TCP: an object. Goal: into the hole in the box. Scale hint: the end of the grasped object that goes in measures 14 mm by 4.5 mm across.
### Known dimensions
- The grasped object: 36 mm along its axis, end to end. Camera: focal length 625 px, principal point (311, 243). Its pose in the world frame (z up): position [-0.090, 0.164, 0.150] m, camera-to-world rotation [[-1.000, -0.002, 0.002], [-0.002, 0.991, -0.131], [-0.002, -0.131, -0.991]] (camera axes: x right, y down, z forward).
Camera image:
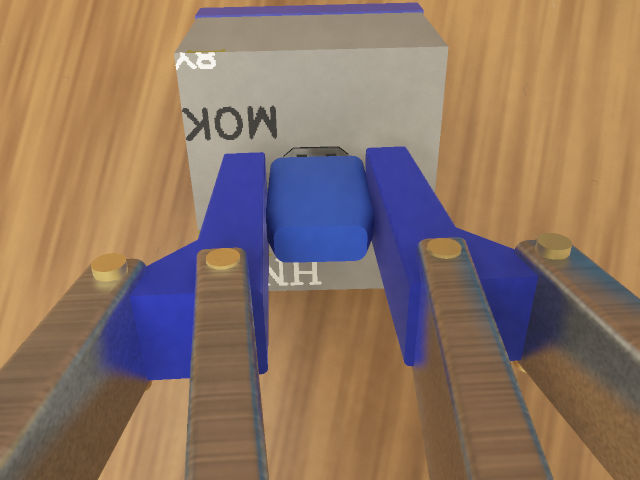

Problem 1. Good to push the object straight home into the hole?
Yes. It's lined up and straight, so guide it straight in.

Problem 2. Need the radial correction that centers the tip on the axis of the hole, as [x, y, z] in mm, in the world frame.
[0.0, 0.0, 0.0]

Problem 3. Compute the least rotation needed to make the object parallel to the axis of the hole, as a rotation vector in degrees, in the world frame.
[0, 0, 0]

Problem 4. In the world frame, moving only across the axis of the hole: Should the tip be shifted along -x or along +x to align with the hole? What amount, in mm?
0 mm

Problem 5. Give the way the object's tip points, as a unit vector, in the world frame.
[0.02, -0.63, -0.78]

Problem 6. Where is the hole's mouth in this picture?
(316, 156)

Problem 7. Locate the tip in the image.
(316, 157)

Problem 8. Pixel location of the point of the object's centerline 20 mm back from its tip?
(318, 199)

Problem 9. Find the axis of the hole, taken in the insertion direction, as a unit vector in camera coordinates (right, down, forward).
[-0.01, -0.52, 0.85]

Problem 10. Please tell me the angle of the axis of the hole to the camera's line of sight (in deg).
24

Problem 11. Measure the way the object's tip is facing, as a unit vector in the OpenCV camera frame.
[-0.01, -0.52, 0.85]

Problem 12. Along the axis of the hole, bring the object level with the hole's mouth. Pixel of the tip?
(316, 156)

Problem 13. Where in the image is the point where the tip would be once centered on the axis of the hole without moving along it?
(316, 157)
